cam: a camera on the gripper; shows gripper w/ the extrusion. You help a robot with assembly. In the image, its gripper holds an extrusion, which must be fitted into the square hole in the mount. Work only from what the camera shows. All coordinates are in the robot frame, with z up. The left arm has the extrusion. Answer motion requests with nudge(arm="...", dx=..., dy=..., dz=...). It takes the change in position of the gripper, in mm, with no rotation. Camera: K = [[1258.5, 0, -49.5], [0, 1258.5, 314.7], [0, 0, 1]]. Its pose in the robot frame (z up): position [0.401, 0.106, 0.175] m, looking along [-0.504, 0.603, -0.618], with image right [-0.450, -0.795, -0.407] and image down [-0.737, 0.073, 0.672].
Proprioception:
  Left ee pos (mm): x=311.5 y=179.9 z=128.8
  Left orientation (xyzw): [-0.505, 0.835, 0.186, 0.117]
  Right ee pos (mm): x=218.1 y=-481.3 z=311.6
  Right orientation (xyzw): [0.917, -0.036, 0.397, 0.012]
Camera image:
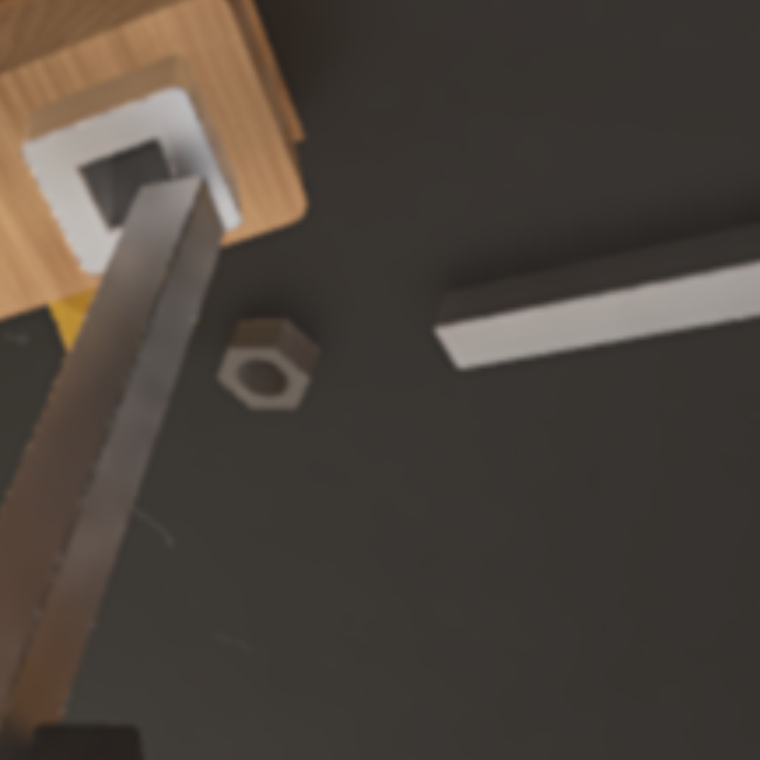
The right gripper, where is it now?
x=218.1 y=-481.3 z=311.6

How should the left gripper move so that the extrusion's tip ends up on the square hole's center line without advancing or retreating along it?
nudge(arm="left", dx=3.5, dy=5.7, dz=2.0)
